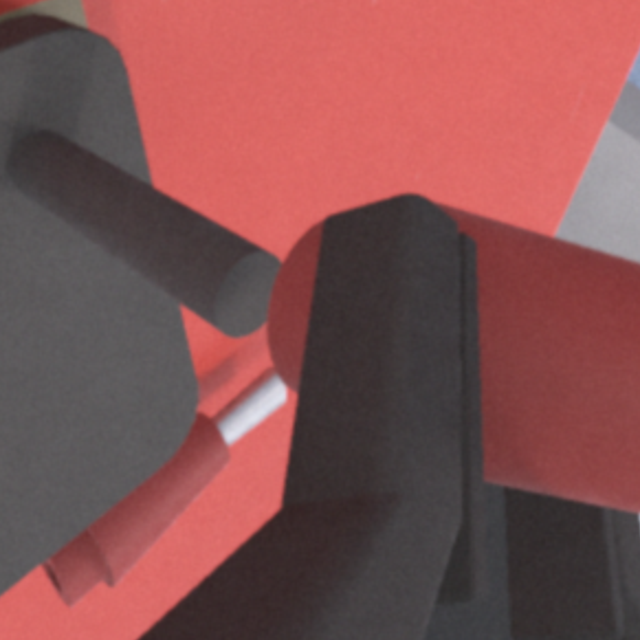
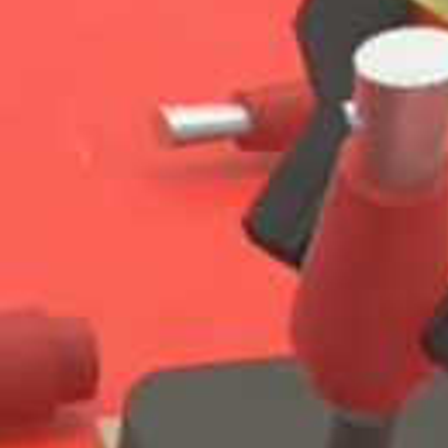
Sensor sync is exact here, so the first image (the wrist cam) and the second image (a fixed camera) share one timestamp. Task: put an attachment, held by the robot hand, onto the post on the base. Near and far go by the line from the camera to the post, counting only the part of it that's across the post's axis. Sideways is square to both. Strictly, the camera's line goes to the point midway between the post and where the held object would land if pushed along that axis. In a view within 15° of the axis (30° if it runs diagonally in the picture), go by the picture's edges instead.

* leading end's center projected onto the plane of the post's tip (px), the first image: (270, 268)
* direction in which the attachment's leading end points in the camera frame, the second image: [-0.16, 0.63, 0.76]
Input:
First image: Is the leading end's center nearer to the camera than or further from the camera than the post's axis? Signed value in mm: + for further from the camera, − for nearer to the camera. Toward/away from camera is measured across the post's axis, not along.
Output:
1
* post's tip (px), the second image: (367, 404)
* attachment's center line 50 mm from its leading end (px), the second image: (397, 155)
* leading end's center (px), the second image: (363, 365)
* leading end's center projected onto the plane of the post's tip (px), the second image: (352, 413)
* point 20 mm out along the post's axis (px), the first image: (371, 369)
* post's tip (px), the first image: (251, 294)
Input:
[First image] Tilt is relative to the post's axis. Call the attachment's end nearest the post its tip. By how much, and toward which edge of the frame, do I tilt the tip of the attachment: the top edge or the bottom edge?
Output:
11° toward the top edge
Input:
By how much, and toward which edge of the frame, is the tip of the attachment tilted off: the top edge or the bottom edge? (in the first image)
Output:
11° toward the bottom edge
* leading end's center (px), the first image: (329, 303)
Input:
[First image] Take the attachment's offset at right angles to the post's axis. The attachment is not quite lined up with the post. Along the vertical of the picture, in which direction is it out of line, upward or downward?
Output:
Upward
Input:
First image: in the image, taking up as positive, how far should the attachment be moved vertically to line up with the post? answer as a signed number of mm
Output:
-3 mm
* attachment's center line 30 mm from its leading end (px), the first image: (571, 364)
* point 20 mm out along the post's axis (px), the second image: (389, 311)
